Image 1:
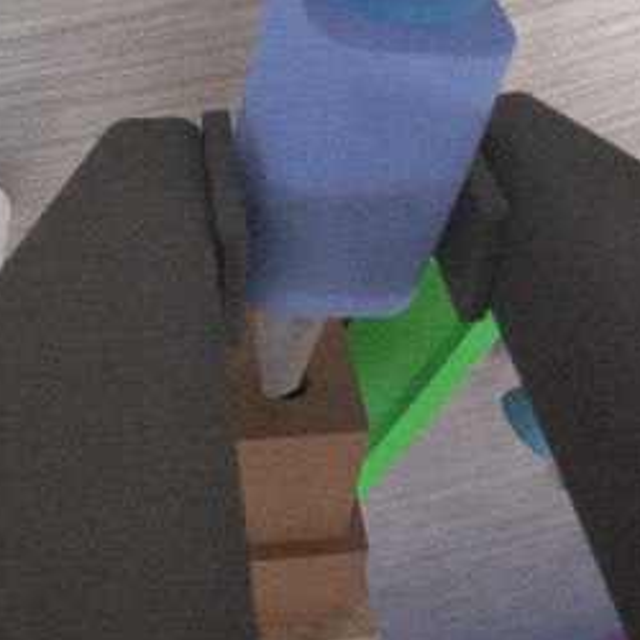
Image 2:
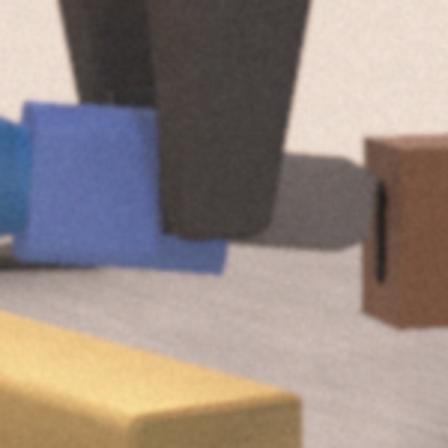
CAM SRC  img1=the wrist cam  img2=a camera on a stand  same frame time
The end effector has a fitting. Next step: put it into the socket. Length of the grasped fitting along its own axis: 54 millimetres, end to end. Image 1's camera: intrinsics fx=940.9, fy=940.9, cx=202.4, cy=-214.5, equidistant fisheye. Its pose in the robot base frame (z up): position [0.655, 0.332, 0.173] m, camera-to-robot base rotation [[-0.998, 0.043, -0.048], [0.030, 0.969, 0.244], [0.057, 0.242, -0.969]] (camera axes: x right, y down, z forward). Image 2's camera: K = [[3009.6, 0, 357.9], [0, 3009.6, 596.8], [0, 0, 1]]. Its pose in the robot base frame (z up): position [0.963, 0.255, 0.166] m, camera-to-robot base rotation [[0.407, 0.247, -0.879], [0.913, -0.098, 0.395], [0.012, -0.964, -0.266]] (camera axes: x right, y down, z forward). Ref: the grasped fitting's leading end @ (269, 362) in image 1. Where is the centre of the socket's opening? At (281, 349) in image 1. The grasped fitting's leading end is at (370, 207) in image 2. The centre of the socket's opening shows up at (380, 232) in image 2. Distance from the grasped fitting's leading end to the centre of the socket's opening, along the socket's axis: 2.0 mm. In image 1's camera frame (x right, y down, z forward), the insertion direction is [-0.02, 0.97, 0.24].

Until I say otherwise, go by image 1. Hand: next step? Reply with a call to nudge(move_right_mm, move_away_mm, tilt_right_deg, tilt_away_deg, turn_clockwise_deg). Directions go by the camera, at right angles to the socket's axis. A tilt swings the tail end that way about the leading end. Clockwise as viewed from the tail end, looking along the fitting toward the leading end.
nudge(1.0, 3.6, -8, 4, 0)
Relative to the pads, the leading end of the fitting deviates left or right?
Left
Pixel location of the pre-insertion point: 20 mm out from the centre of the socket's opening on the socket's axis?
(298, 182)
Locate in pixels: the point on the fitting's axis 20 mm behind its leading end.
(323, 206)
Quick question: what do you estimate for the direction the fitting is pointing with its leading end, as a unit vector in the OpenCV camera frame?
[-0.15, 0.93, 0.32]
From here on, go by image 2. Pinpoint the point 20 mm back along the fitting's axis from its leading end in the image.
(199, 193)
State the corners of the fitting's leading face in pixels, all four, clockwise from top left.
(371, 172), (375, 174), (368, 241), (364, 239)
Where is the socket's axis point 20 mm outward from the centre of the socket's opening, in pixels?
(217, 240)
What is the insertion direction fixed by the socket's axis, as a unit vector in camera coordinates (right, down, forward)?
[0.93, -0.09, 0.35]
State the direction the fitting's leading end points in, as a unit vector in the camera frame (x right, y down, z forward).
[0.97, 0.04, 0.26]
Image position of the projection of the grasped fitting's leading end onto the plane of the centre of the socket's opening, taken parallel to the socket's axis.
(386, 206)
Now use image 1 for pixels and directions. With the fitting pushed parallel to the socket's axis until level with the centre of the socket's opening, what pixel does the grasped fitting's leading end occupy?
(267, 376)
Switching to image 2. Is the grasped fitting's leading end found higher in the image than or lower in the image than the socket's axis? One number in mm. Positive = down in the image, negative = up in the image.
-3.0
